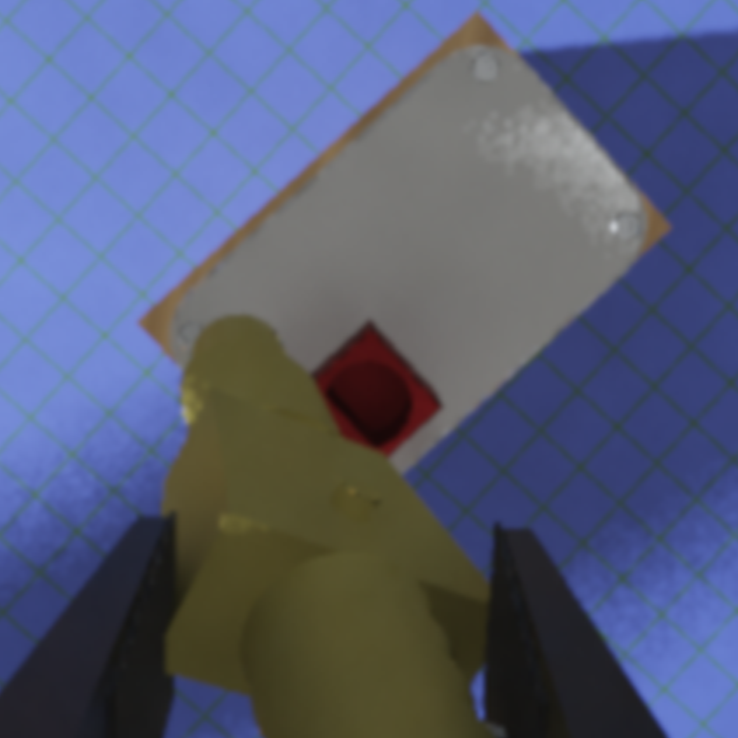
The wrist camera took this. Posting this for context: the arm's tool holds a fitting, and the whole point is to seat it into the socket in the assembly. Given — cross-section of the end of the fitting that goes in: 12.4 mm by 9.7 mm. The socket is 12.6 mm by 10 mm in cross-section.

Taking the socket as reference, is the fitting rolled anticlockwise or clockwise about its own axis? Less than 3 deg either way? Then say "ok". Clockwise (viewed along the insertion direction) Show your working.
Across its tip, its midline runs from (197, 339) to (275, 371)
Matched to the socket, that would run from (206, 327) to (265, 383)
So it's rolled about 21° anticlockwise
Final answer: Anticlockwise
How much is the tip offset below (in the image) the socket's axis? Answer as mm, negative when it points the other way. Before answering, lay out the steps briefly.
Tip at (236, 355), socket at (367, 404)
Gap along the axis ≈ 9.2 mm
Pushed straight in, it lands at (242, 347)
Its miss has a component of 57.9 px toward the top of the picture
Scale that way ≈ 7.0 px/mm
Offset = 57.9 / 7.0 = 8.3 mm
Final answer: -8.3
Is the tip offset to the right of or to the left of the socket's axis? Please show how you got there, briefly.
Tip at (236, 355), socket at (367, 404)
Gap along the axis ≈ 9.2 mm
Pushed straight in, it lands at (242, 347)
Its miss has a component of 125.1 px to the left
Scale that way ≈ 7.06 px/mm
Offset = 125.1 / 7.06 = 17.7 mm
Final answer: Left
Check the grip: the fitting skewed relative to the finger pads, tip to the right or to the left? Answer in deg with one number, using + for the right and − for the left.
-13
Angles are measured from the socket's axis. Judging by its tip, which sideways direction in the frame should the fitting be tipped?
Right
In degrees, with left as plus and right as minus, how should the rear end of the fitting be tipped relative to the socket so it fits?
+13°
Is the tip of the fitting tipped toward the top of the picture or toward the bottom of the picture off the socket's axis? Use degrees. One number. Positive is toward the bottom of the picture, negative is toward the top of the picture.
-15
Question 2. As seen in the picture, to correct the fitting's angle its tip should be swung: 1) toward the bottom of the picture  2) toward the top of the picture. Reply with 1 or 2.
1
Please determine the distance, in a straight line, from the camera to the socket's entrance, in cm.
18.0 cm
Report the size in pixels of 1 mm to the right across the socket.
7.0
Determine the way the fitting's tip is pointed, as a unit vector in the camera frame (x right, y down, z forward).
[-0.25, -0.31, 0.92]
